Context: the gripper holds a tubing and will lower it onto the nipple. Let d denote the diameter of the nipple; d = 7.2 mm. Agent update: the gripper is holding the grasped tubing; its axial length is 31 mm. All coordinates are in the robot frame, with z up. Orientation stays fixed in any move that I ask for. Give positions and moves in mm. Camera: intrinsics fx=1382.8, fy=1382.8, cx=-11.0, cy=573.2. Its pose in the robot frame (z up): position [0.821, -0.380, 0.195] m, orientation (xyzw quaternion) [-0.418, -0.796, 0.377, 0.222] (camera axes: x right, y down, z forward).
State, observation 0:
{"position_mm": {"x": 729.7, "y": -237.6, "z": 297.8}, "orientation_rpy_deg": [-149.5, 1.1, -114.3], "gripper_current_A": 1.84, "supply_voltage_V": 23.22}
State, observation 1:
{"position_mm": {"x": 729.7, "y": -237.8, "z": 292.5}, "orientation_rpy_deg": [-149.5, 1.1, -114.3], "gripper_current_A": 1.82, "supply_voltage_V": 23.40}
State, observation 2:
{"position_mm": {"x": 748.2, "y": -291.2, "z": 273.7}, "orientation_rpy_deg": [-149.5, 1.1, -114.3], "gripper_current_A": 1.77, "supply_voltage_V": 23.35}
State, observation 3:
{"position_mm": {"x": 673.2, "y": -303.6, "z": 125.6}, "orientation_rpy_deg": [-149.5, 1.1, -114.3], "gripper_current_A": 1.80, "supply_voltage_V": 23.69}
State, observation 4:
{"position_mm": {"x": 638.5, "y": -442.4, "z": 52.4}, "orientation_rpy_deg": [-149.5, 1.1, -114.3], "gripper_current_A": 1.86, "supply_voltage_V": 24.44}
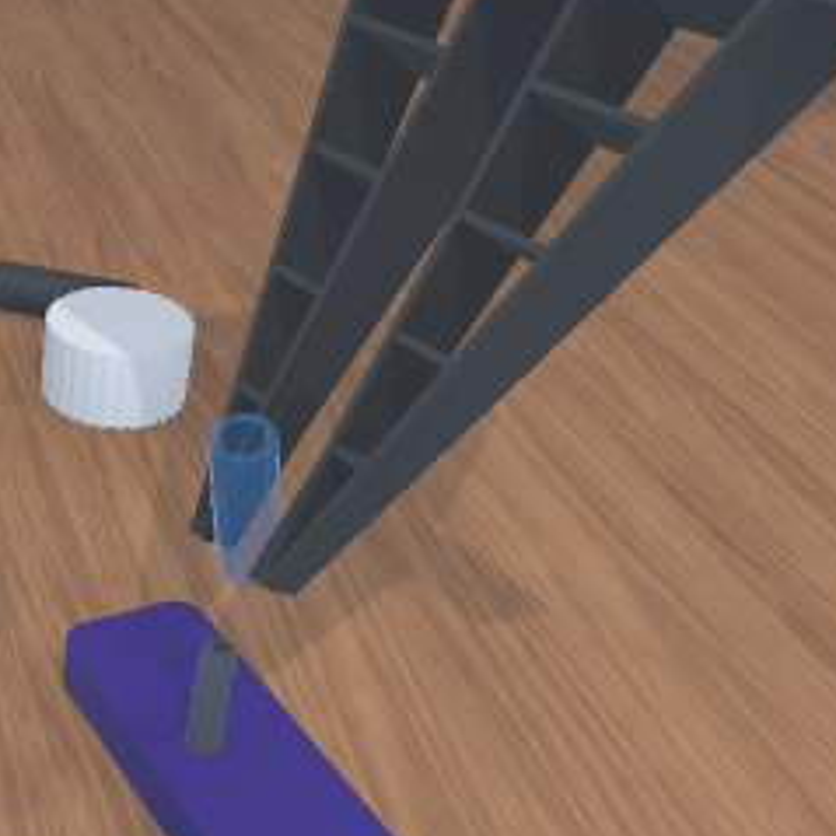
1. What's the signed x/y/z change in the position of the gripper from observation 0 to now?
{"x": -91.2, "y": -204.8, "z": -245.4}
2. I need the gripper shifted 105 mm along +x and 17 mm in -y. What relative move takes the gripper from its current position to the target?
{"x": 105.0, "y": -17.0, "z": 0.0}
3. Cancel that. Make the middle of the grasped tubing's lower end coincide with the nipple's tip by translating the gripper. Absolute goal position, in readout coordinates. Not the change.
{"x": 638.2, "y": -444.8, "z": 32.0}
